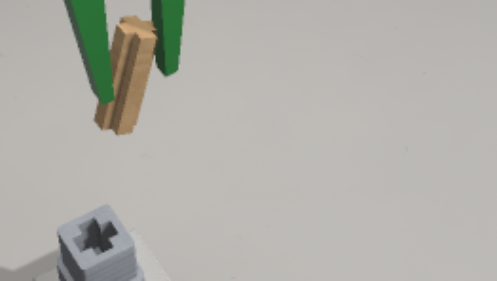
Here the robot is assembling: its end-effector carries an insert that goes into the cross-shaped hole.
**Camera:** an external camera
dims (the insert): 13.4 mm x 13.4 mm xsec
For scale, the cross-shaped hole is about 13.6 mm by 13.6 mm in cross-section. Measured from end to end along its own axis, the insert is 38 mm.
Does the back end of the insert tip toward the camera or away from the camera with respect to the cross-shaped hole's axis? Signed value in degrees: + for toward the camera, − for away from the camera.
-14
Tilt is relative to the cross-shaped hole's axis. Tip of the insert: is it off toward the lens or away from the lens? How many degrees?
Toward the lens, 14°
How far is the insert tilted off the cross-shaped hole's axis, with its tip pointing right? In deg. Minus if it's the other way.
-17
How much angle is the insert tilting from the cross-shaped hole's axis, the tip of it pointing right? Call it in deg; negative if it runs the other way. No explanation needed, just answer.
-17
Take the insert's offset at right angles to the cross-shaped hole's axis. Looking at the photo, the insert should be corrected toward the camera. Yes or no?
Yes
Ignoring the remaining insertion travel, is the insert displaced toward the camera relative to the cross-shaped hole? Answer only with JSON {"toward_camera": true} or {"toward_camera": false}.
{"toward_camera": false}
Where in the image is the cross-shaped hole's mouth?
[95, 236]
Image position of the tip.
[115, 122]
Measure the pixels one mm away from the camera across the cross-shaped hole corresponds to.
2.6
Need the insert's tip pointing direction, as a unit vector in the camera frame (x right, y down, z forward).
[-0.23, 0.85, 0.47]
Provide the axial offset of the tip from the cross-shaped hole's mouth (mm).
4.9 mm
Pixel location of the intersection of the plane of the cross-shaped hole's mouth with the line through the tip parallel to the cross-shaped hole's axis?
[116, 132]
